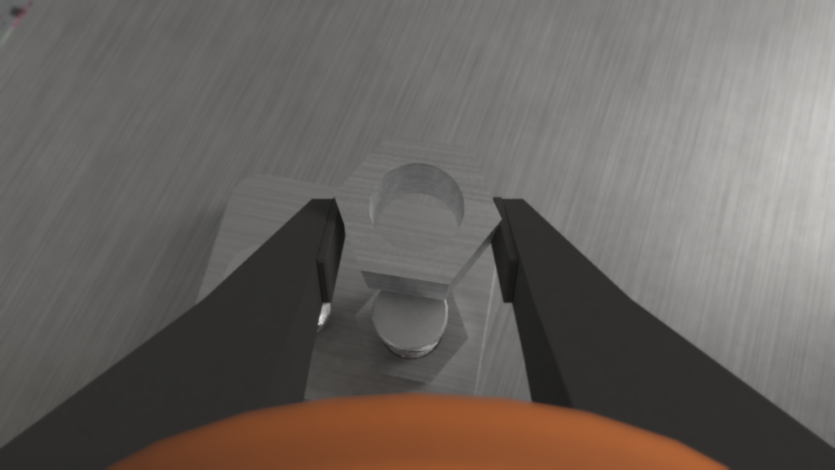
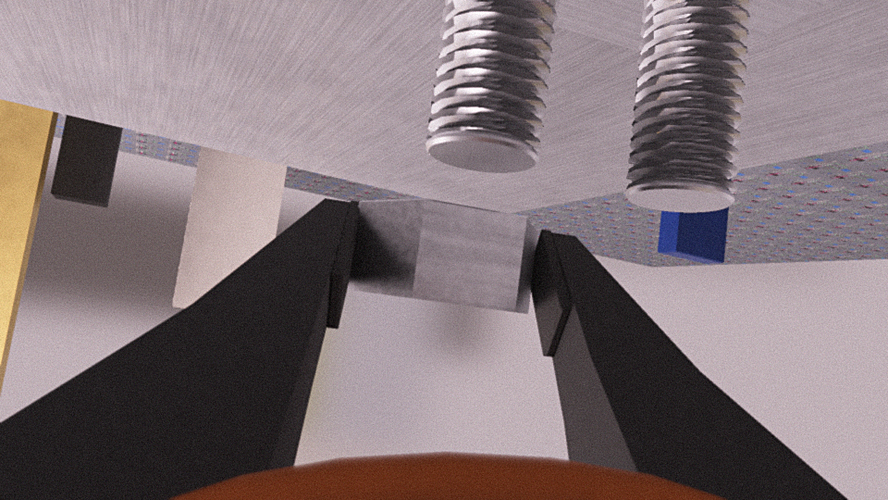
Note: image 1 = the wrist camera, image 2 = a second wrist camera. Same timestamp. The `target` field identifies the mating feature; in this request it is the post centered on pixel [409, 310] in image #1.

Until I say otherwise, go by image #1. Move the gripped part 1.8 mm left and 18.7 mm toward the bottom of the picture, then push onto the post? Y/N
No. Tilt the gripped part's back end 2° toward the bottom of the picture, pivoting on its leading end. Then make that move, and slide it straight on.
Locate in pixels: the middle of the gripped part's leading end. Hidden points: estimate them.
(417, 231)
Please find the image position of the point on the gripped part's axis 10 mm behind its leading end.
(416, 217)
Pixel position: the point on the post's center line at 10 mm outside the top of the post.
(409, 304)
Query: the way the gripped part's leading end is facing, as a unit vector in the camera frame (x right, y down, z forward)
[0.00, 0.32, 0.95]
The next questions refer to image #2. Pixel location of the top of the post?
(481, 158)
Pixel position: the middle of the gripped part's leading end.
(452, 216)
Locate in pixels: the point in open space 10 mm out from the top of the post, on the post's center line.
(474, 216)
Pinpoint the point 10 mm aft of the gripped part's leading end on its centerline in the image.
(445, 266)
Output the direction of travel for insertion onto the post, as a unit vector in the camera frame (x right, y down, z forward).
[0.13, -0.99, 0.11]
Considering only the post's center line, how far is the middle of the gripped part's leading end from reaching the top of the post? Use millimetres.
7.3 mm
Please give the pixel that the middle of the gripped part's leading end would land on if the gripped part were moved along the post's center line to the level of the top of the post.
(457, 180)
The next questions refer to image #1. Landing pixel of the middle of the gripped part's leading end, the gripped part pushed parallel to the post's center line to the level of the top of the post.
(417, 239)
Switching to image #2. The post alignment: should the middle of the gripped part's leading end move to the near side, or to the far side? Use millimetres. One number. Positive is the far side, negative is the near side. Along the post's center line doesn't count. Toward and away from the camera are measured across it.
-18.3
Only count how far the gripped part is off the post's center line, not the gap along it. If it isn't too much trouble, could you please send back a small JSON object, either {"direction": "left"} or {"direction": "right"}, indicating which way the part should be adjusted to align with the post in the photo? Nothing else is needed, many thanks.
{"direction": "right"}
